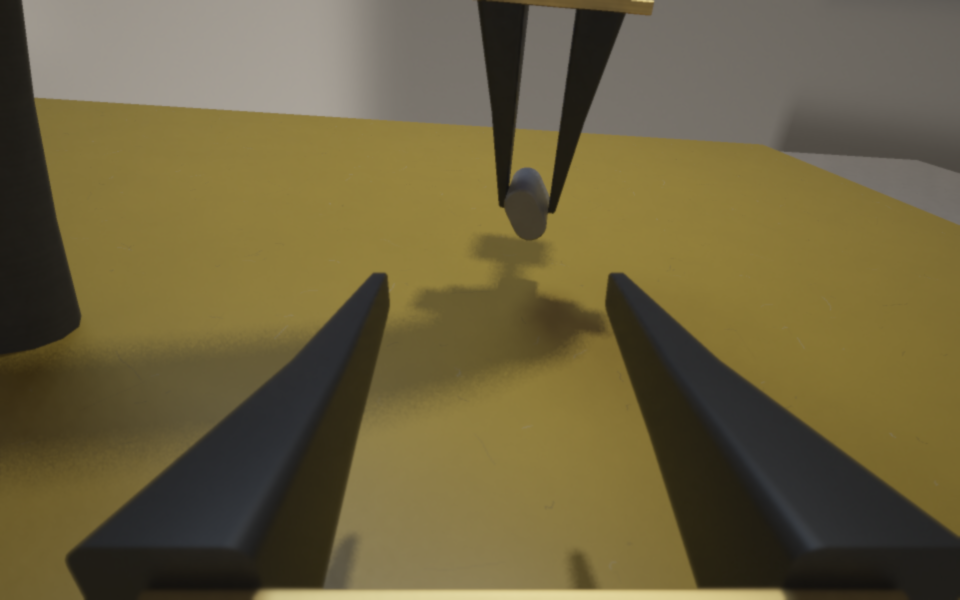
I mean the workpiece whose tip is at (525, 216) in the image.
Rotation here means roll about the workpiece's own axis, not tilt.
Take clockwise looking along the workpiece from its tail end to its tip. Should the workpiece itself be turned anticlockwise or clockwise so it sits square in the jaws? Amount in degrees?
anticlockwise, 31°

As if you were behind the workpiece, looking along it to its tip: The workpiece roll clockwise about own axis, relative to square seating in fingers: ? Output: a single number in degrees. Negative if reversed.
31

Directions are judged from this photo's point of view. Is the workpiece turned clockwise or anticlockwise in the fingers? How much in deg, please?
anticlockwise, 31°

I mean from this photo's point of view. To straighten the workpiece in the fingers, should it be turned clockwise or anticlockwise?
clockwise
